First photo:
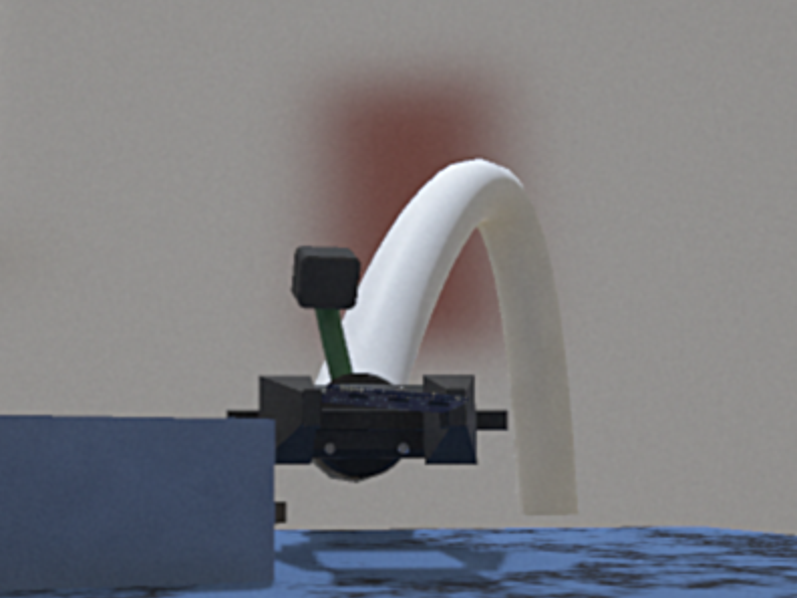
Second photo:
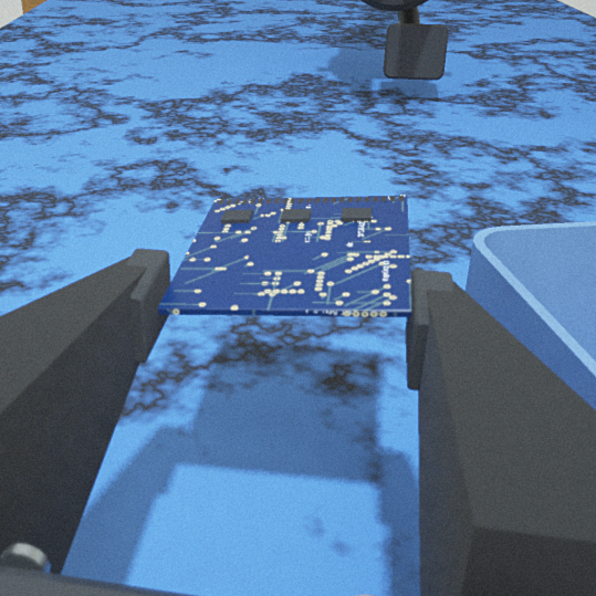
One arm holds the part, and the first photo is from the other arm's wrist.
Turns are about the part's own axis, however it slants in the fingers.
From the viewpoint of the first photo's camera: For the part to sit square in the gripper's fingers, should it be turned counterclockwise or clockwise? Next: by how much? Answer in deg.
Counterclockwise, 5°
